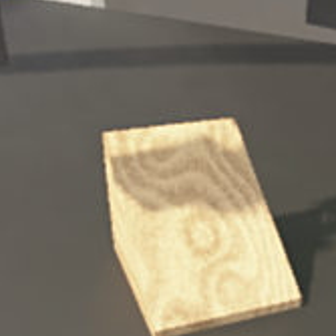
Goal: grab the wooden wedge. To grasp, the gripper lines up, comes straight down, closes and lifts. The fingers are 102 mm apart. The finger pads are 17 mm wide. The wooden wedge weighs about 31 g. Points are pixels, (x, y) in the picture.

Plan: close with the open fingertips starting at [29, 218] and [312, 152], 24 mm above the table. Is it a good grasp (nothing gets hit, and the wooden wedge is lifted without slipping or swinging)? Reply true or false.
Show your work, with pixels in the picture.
Way in: clear.
The fingers overlap it by 16 mm from their tips.
Width at the pads: 45 mm
Once gripped, the pads press on it about 5° from head-on.
Weight: about 31 g
Center of mass: [190, 224], 12 mm horizontally from the middle of where it's gripped
The pads can hold that.
Answer: true
